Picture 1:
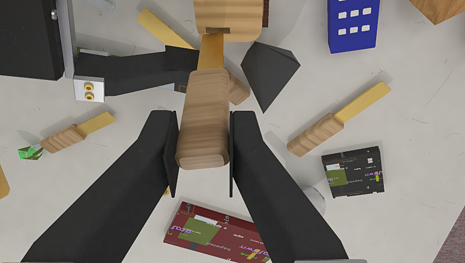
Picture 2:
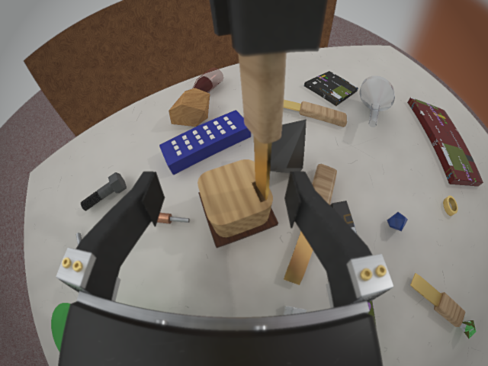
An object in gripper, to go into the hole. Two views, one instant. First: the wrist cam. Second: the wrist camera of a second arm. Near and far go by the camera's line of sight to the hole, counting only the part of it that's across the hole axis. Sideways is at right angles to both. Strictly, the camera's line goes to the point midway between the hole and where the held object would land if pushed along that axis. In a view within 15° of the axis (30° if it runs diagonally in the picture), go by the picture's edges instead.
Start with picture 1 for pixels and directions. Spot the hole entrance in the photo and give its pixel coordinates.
[217, 30]
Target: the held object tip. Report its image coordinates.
[213, 33]
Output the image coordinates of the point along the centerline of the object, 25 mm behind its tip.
[211, 52]
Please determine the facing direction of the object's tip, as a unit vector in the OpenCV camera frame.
[-0.02, -0.68, 0.74]
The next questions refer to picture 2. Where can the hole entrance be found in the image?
[258, 191]
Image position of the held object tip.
[261, 192]
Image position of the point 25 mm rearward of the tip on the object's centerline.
[261, 168]
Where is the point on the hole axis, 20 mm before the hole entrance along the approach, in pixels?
[260, 175]
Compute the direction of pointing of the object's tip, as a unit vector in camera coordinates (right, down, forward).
[0.07, 0.58, 0.81]
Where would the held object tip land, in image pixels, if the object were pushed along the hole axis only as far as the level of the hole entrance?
[261, 194]
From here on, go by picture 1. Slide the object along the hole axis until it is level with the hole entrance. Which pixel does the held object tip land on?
[213, 31]
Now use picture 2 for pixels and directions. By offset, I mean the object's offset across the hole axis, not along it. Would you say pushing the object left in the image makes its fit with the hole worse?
No
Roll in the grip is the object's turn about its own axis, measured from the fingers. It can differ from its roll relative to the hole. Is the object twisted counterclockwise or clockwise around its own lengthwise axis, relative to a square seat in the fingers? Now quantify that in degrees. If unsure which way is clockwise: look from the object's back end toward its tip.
8° counterclockwise
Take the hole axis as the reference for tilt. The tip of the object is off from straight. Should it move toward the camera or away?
away
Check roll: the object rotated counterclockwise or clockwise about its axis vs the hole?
Counterclockwise
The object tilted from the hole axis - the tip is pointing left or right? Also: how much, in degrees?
3° right
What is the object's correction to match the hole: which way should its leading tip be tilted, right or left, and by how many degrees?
Left, 3 degrees
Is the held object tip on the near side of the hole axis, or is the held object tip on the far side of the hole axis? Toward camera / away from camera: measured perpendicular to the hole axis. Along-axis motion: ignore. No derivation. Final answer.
Near side
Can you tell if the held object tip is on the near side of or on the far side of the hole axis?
Near side
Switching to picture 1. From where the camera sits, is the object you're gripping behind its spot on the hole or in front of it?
Behind
